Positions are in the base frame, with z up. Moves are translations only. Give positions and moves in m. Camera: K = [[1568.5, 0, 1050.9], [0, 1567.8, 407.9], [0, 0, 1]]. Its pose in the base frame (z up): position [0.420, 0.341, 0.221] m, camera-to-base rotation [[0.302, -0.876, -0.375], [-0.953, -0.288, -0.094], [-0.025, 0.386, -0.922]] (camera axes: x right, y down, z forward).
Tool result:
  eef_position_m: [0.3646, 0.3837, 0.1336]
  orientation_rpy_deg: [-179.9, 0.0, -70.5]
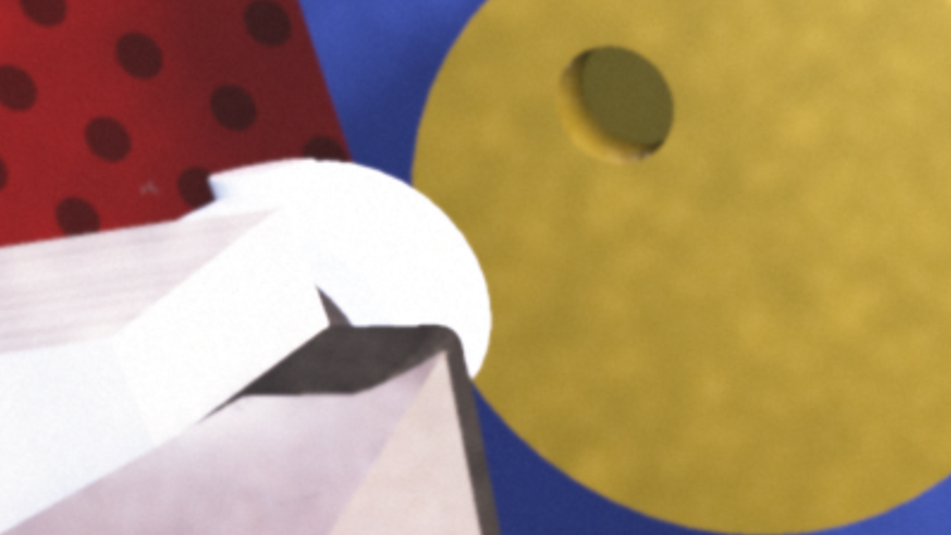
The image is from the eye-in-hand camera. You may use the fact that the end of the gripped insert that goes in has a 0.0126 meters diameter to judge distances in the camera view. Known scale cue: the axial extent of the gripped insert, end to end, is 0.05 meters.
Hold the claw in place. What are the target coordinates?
[0.3646, 0.3837, 0.1336]
